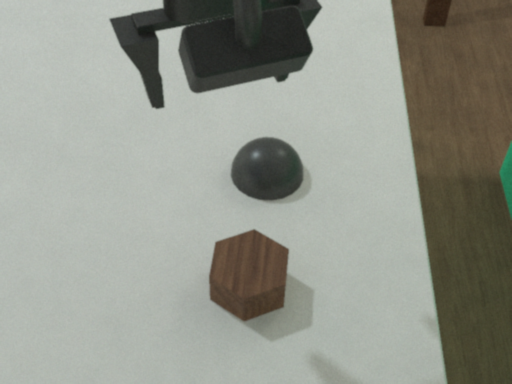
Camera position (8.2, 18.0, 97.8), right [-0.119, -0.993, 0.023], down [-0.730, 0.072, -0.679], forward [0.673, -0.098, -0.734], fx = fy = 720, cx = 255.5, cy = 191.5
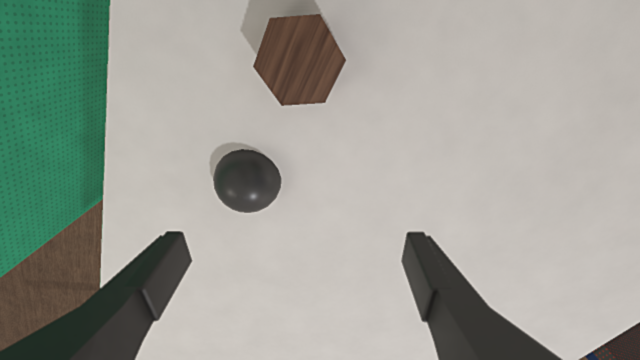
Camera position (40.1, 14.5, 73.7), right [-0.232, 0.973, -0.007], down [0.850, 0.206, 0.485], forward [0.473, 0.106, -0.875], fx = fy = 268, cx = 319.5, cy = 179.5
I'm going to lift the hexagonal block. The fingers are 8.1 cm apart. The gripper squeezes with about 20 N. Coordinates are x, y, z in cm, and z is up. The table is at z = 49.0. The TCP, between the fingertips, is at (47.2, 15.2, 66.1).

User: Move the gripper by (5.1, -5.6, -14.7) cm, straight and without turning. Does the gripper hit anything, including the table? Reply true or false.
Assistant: false

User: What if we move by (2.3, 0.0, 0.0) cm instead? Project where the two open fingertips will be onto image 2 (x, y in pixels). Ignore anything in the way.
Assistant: (188, 286) and (382, 287)

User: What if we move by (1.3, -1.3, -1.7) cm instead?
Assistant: (175, 235) and (355, 235)
